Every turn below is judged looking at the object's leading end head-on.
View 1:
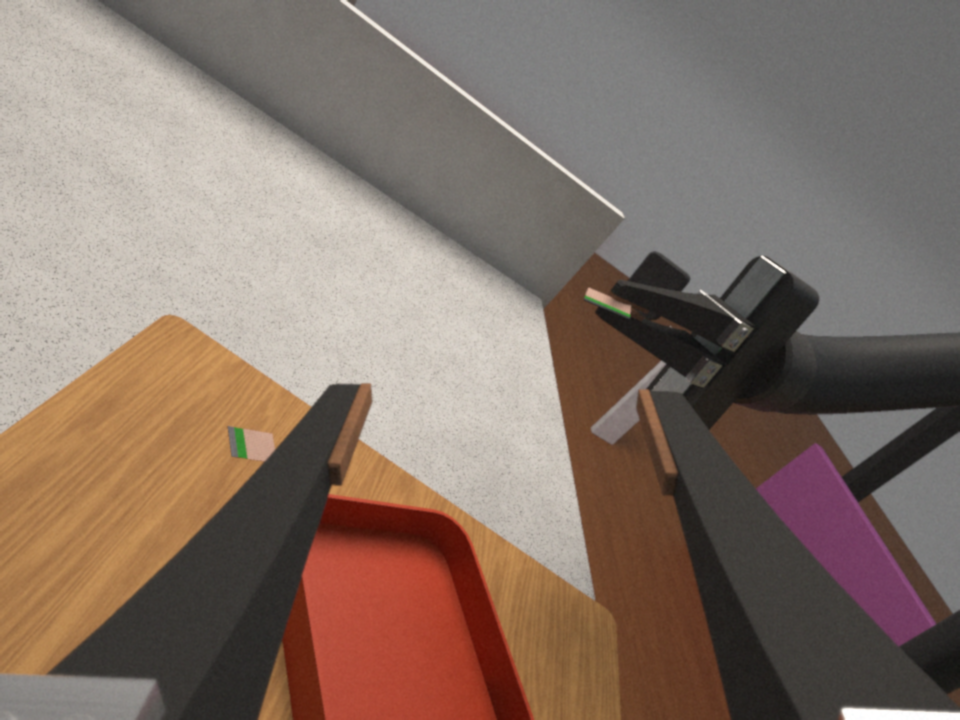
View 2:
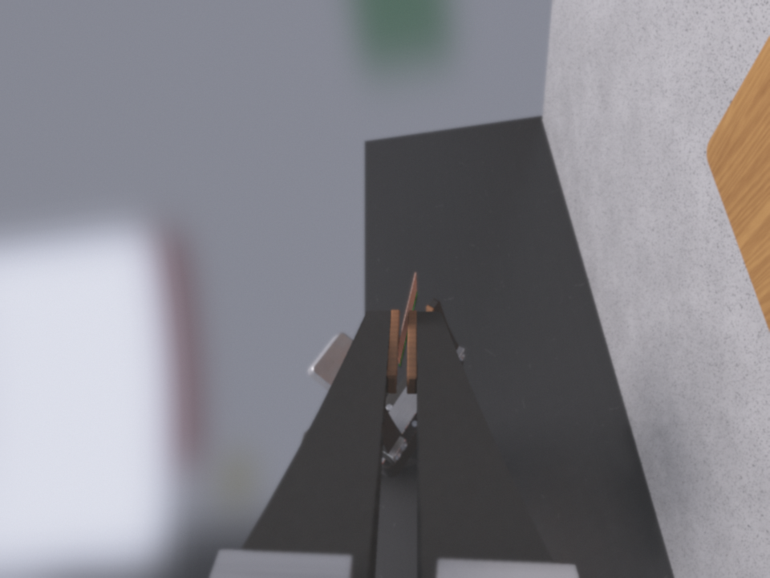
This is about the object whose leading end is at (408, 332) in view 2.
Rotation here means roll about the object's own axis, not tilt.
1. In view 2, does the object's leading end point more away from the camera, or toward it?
away

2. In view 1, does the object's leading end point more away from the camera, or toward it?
toward

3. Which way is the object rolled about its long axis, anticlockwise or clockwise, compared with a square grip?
anticlockwise

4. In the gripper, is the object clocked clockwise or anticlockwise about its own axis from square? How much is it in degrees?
anticlockwise, 12°
